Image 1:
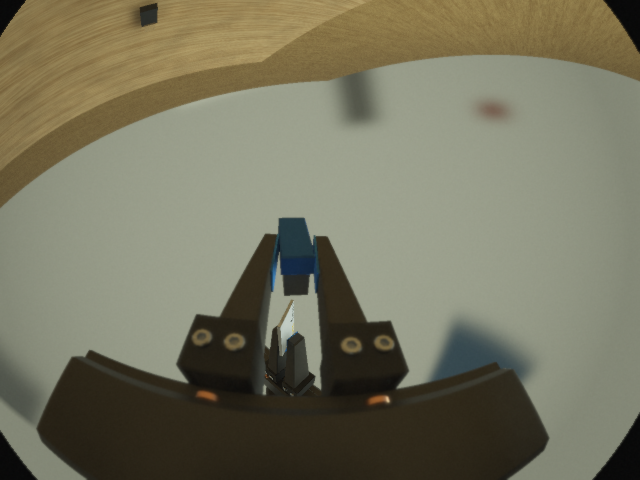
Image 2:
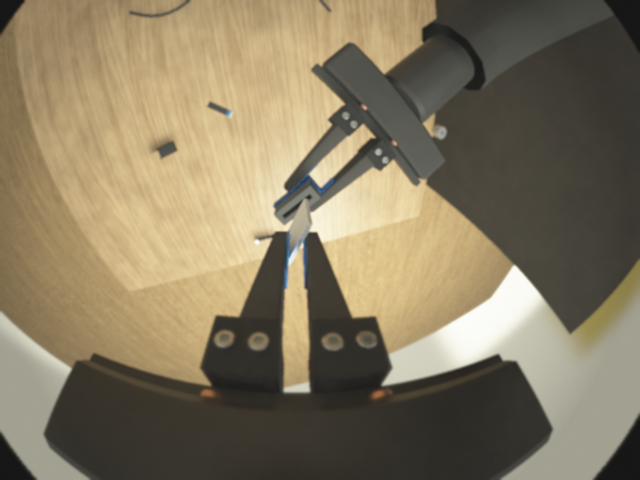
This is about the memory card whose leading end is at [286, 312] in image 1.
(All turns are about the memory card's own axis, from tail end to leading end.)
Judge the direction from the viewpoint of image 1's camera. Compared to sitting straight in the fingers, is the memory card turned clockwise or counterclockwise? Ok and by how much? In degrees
Counterclockwise, 24°

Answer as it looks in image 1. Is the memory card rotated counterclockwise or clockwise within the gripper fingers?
Counterclockwise

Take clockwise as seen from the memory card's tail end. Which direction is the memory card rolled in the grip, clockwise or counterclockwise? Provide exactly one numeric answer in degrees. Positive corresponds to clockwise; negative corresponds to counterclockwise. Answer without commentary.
+24

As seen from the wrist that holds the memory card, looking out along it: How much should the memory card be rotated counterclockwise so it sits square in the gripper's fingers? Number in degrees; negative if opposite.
+24
